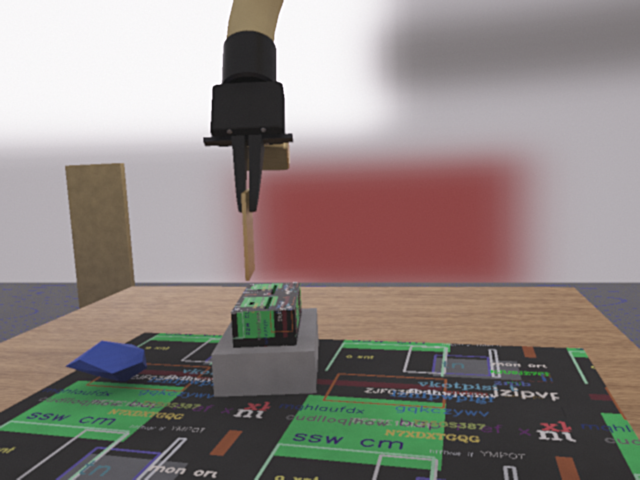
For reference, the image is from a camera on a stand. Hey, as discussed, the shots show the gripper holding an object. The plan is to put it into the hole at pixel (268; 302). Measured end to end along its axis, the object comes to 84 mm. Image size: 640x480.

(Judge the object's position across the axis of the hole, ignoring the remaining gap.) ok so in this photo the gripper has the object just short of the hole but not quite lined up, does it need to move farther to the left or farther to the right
farther to the right
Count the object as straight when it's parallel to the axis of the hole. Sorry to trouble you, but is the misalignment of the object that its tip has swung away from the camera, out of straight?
Yes
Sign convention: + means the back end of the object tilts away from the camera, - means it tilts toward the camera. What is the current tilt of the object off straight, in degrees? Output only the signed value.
-2.9
